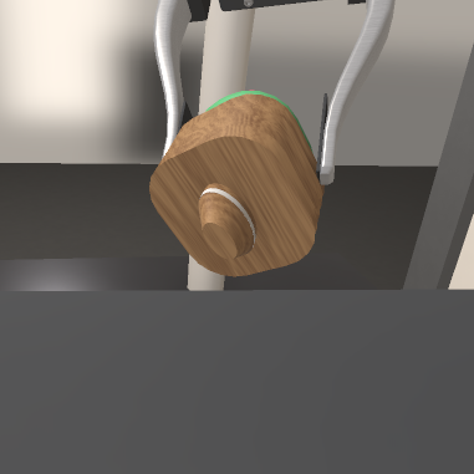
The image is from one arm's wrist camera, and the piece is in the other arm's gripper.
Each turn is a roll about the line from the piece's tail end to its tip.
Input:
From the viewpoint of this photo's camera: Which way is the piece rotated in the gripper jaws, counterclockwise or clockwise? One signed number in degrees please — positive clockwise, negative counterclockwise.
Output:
-24
